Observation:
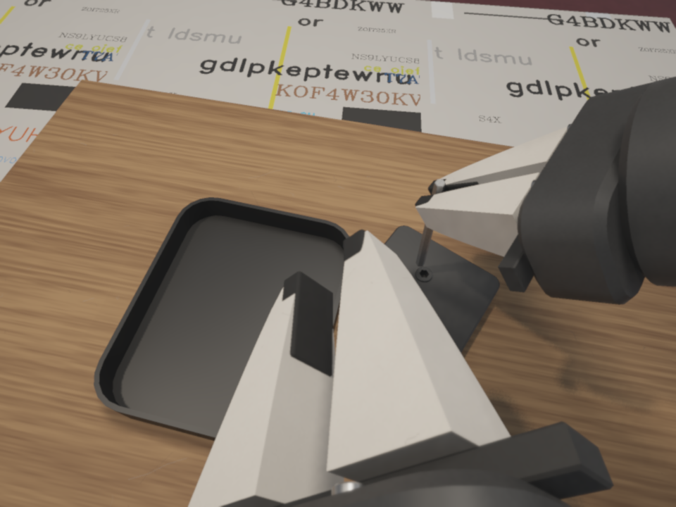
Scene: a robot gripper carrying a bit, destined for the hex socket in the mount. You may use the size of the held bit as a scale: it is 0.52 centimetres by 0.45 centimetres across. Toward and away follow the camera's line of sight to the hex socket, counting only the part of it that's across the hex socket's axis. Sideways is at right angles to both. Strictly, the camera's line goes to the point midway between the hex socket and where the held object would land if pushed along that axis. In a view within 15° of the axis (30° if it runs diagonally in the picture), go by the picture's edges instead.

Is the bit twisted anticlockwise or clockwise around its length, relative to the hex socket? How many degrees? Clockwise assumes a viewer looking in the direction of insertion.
Can't tell exactly from this view: probably between 19° clockwise and 13° anticlockwise. I'd look again from closer, or from another side.
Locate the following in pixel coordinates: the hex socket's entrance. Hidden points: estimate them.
(424, 273)
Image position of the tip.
(420, 263)
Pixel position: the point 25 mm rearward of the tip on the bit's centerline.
(425, 240)
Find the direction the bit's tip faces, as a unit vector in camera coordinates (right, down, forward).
[0.03, 0.53, 0.85]
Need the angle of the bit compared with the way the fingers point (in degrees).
51
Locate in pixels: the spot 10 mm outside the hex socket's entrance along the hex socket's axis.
(427, 265)
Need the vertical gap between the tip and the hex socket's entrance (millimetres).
7.5
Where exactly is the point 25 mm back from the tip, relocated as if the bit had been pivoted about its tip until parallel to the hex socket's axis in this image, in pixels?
(428, 240)
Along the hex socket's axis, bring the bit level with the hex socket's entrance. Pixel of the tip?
(417, 269)
